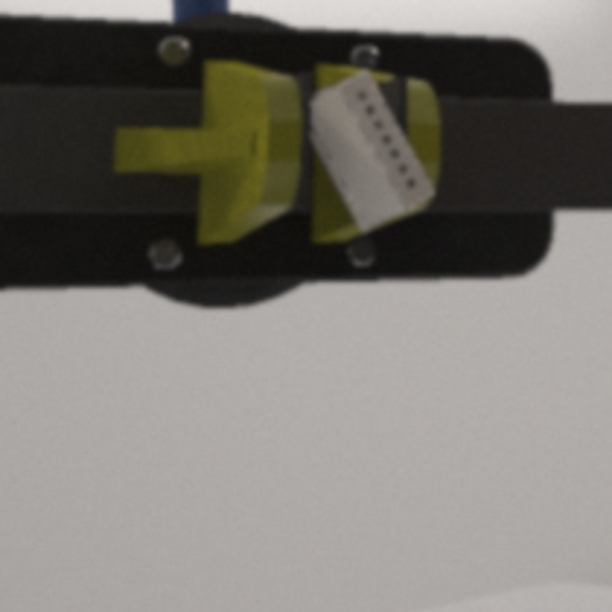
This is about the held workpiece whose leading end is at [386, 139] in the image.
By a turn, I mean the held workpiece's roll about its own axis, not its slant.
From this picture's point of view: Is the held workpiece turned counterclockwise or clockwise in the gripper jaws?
counterclockwise
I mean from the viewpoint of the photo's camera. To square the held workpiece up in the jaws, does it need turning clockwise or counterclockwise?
clockwise
